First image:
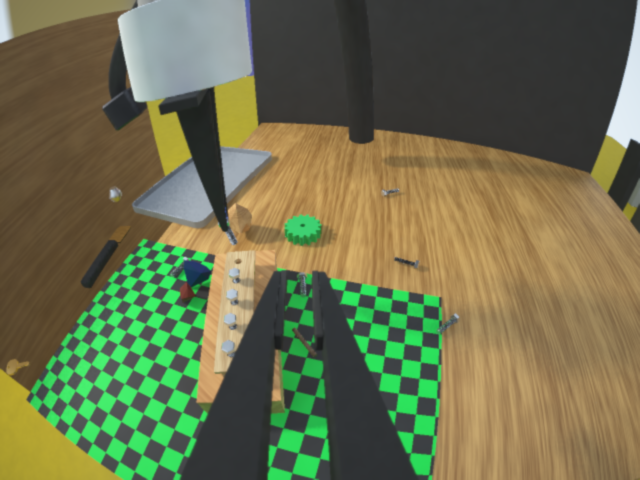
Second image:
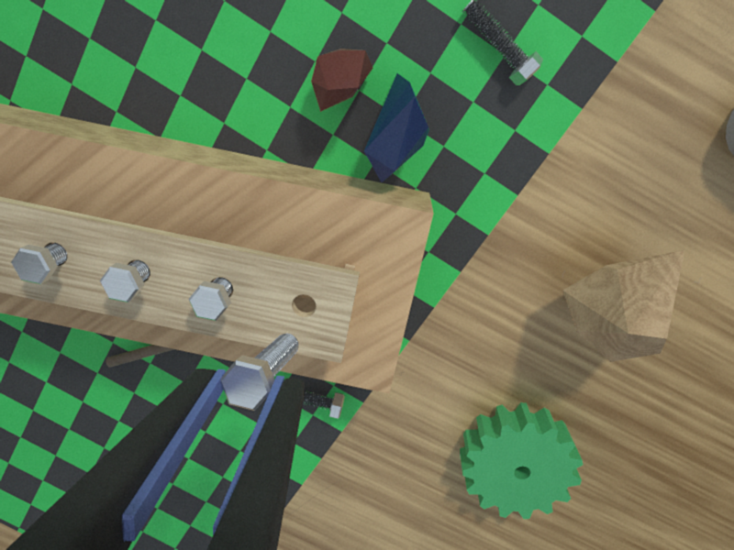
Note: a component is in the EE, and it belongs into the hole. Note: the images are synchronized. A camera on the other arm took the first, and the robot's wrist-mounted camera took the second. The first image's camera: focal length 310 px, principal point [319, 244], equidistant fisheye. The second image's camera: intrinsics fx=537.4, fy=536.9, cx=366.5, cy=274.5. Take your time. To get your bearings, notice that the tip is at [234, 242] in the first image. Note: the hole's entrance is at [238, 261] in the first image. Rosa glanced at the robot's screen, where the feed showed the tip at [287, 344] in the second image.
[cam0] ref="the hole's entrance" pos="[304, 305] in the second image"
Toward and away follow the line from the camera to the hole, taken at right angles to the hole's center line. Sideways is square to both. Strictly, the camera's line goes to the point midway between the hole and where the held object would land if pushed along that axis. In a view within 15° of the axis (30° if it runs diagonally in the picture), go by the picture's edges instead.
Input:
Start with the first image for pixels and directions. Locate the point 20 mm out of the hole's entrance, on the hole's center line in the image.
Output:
[234, 245]
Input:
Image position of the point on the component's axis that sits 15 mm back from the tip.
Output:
[228, 231]
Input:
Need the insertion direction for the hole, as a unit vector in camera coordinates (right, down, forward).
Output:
[0.00, 0.75, 0.67]
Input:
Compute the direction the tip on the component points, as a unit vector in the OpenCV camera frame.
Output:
[0.14, 0.64, 0.75]
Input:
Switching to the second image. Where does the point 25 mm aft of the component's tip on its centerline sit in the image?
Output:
[251, 379]
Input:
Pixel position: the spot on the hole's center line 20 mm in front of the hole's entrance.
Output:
[289, 337]
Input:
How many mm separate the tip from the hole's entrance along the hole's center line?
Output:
23 mm
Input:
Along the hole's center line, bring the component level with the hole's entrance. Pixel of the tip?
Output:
[304, 307]
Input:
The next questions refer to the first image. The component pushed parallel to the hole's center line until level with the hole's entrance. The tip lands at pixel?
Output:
[238, 261]
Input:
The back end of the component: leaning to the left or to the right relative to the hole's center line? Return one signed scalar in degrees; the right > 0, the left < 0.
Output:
-10
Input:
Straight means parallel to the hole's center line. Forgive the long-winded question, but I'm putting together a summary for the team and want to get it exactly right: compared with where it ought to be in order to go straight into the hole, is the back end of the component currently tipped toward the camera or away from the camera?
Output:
Toward
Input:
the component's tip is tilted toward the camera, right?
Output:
no
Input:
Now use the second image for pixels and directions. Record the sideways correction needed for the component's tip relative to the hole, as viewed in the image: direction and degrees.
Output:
Left, 9°
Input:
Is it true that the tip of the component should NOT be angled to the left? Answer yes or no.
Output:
no
